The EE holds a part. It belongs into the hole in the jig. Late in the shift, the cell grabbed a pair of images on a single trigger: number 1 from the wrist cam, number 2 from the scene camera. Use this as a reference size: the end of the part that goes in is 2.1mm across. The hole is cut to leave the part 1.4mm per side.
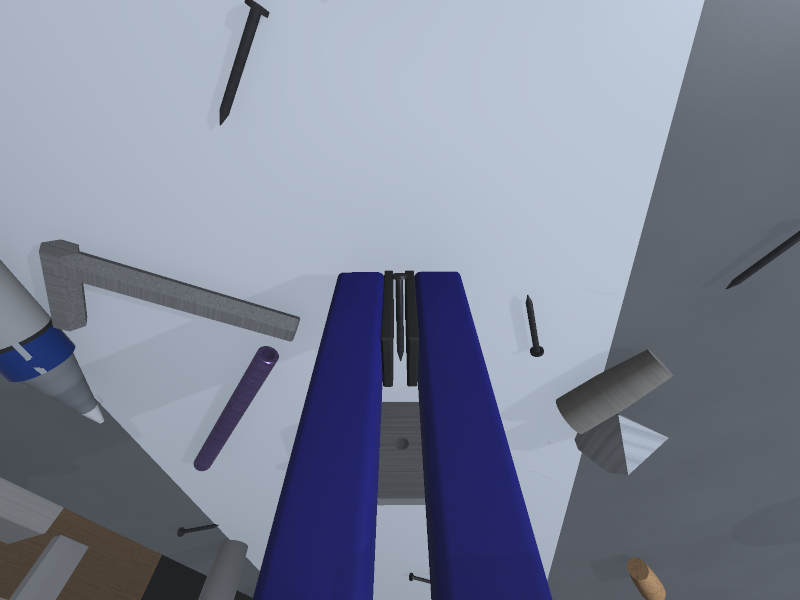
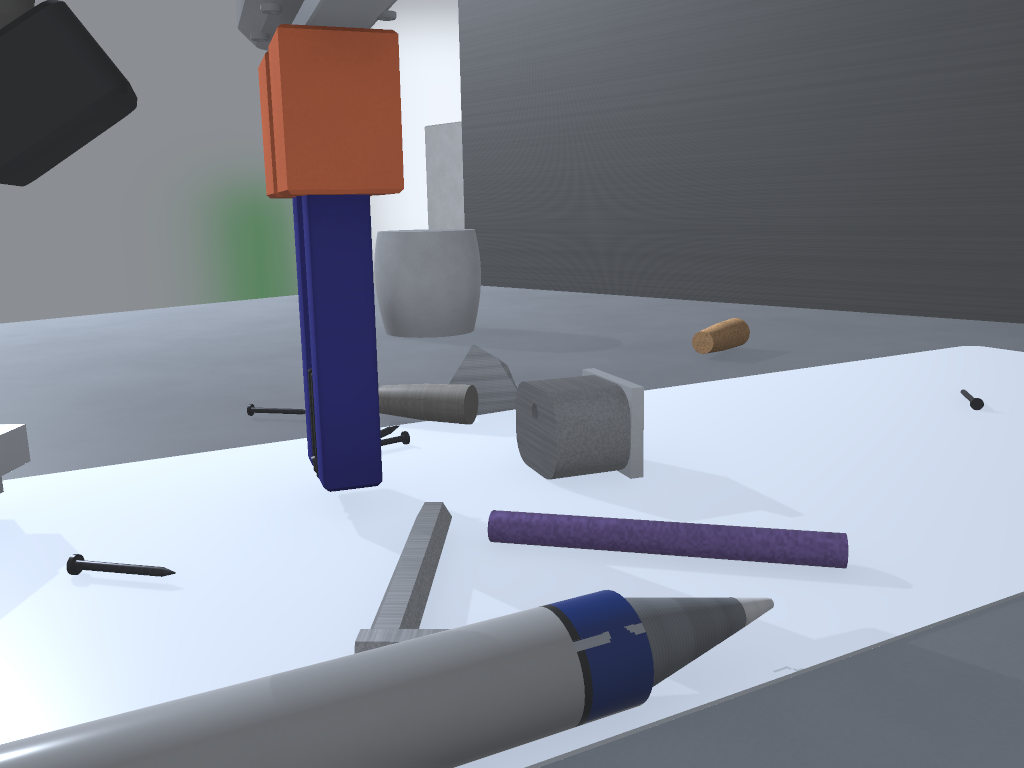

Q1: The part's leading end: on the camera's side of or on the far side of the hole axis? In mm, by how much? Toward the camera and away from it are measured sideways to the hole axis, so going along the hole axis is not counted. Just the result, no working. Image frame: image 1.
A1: 0.2 mm to the camera's side
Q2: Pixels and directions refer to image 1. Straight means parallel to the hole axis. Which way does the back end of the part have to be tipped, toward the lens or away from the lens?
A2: Toward the lens
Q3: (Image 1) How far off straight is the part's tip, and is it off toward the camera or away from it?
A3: 19°, toward the camera
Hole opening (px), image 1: (402, 443)
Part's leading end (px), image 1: (400, 361)
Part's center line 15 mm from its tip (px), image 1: (399, 312)
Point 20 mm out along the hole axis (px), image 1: (401, 408)
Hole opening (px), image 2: (534, 411)
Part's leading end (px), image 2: (399, 425)
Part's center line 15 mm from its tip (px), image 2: (351, 447)
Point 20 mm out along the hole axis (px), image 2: (471, 418)
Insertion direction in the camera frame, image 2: [0.94, -0.08, 0.33]
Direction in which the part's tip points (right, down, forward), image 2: [0.88, -0.40, 0.25]
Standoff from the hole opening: 41.8 mm
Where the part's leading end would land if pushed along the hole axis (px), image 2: (535, 411)
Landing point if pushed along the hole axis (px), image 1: (401, 444)
